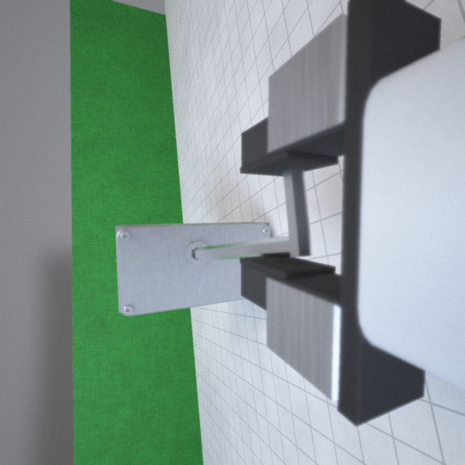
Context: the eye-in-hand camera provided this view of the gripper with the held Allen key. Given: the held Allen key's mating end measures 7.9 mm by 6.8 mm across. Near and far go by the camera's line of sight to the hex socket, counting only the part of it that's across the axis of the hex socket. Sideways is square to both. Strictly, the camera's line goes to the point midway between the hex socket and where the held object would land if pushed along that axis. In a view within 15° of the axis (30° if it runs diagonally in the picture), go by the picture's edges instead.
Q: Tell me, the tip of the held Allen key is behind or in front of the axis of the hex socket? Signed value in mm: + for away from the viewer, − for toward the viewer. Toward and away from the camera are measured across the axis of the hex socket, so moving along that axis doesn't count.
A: -9
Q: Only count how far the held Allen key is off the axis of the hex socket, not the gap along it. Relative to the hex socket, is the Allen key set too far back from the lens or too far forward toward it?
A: Too far forward toward the lens, 9 mm.
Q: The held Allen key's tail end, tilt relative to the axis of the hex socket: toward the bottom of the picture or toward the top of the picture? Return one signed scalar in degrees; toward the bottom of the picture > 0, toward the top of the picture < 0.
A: -13
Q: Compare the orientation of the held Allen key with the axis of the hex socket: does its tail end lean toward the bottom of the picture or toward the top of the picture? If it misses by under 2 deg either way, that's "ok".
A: up
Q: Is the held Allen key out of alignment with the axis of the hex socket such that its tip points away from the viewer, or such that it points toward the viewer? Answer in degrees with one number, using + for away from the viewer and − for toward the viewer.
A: -6
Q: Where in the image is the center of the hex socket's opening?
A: [197, 253]
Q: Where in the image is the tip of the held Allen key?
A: [200, 253]
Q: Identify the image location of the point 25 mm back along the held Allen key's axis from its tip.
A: [222, 252]
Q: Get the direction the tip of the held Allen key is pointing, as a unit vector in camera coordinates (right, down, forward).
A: [-0.56, 0.11, 0.82]
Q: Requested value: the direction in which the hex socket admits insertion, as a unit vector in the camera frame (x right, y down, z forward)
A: [-0.39, -0.06, 0.92]
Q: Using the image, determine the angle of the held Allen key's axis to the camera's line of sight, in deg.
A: 27
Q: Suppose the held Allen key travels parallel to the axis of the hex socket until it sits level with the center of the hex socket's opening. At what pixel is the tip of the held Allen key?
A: [186, 247]
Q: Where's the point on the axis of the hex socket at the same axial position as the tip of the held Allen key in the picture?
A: [212, 261]
